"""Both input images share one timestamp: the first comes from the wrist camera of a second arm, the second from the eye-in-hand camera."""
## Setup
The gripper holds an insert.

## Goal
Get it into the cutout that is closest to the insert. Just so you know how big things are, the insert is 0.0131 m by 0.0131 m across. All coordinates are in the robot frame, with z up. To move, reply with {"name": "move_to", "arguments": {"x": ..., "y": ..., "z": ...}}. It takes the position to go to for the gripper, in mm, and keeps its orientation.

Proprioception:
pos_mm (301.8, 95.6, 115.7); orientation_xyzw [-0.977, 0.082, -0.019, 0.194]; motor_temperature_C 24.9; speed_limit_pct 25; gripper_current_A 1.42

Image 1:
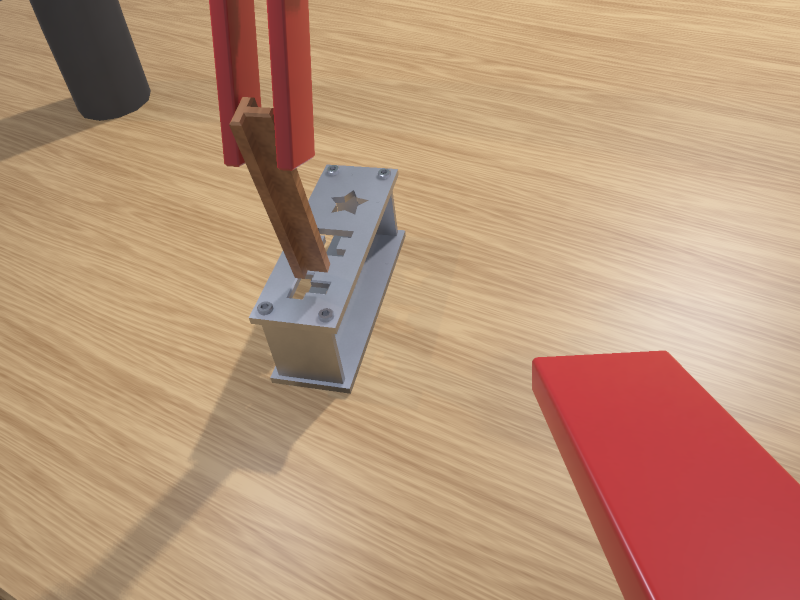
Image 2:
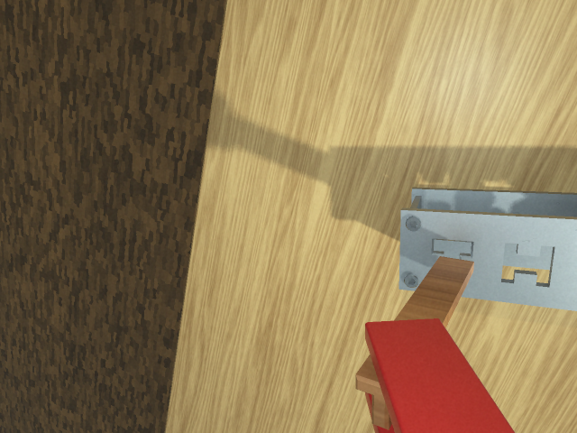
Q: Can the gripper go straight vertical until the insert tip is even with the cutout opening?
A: {"name": "move_to", "arguments": {"x": 301.8, "y": 95.6, "z": 106.8}}

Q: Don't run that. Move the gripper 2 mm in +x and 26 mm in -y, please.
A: {"name": "move_to", "arguments": {"x": 303.8, "y": 69.6, "z": 115.7}}
